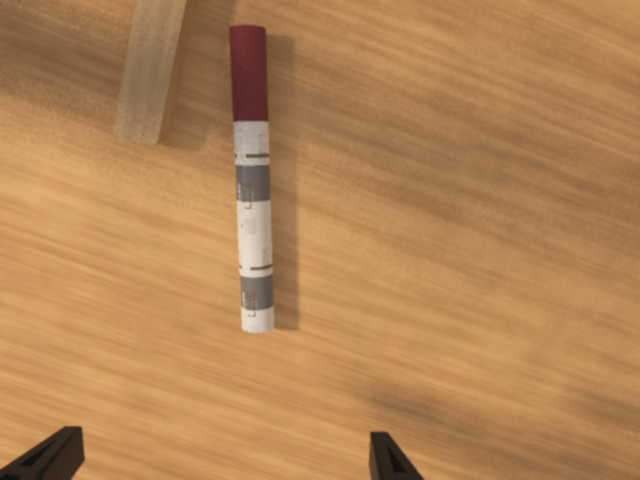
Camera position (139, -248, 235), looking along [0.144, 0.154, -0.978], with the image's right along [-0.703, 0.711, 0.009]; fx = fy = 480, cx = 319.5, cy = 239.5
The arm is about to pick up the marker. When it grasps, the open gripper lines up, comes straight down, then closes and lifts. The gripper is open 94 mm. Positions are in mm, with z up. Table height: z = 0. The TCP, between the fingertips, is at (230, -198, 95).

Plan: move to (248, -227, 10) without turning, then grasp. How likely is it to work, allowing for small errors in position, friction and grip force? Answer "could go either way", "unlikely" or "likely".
unlikely

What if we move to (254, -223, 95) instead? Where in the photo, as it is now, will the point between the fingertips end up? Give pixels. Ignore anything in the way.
(122, 446)

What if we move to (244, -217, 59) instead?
(185, 382)
